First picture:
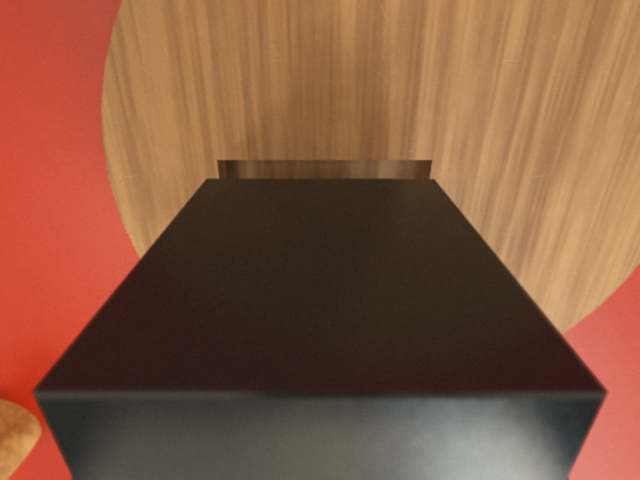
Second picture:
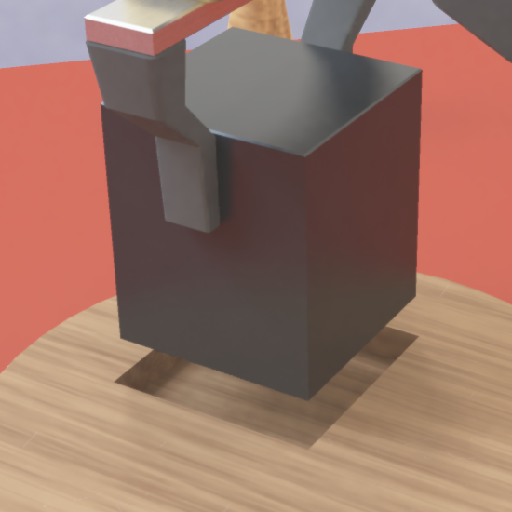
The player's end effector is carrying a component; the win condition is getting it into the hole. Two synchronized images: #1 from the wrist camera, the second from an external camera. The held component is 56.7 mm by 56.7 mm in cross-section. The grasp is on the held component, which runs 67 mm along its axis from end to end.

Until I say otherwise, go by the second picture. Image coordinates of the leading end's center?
(271, 318)

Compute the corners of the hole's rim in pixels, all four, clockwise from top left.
(113, 381), (237, 281), (419, 336), (308, 449)

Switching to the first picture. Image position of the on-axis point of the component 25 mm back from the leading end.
(320, 333)

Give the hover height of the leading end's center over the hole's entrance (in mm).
12.1 mm

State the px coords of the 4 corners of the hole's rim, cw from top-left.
(216, 159), (432, 159), (409, 329), (237, 329)

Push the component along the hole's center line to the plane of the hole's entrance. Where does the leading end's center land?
(320, 253)

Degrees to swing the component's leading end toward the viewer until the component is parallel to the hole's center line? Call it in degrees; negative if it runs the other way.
0

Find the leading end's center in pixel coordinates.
(320, 274)

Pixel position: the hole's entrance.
(324, 253)

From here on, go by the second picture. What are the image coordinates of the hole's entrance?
(270, 358)

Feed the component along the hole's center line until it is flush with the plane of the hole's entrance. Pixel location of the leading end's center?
(272, 356)

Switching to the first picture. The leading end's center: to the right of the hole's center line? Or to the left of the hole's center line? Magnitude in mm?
Left, 1.2 mm

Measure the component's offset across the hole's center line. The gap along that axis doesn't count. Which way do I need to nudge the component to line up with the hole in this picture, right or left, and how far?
Right, 1.2 mm

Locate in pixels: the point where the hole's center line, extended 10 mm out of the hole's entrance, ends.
(324, 270)

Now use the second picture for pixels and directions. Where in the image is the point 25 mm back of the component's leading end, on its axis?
(269, 235)
